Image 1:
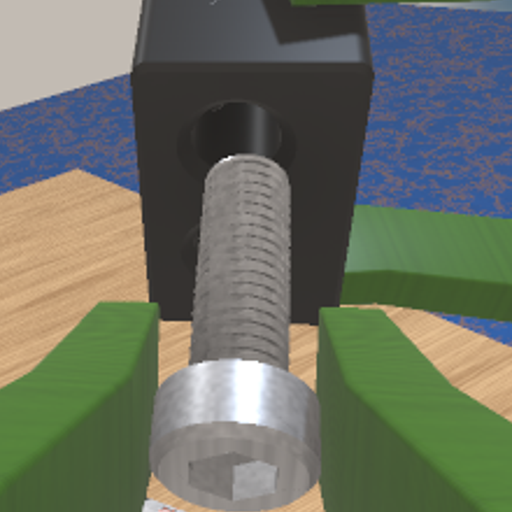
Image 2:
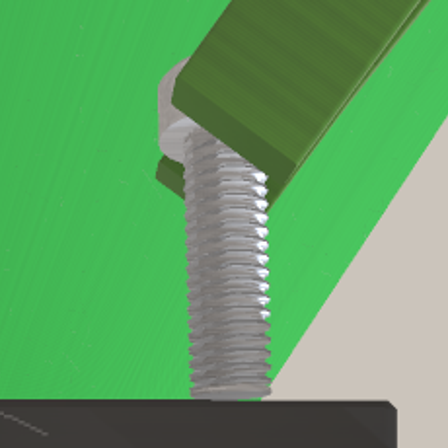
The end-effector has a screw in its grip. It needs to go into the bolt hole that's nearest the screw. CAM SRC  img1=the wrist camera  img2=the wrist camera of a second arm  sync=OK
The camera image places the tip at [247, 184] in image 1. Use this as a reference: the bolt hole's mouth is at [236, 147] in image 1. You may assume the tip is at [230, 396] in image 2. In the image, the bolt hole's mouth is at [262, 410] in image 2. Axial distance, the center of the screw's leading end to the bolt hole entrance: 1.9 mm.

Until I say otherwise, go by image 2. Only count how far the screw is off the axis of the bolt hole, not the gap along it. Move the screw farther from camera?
Yes

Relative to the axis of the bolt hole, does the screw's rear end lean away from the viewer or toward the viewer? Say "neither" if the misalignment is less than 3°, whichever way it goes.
neither

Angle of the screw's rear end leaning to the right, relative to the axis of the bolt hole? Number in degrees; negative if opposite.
-1.5
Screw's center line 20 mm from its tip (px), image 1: [241, 294]
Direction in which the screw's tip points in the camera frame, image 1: [0.11, -0.76, 0.64]
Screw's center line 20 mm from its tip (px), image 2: [227, 255]
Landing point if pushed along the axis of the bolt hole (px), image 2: [230, 409]
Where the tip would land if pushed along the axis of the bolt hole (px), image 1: [247, 175]
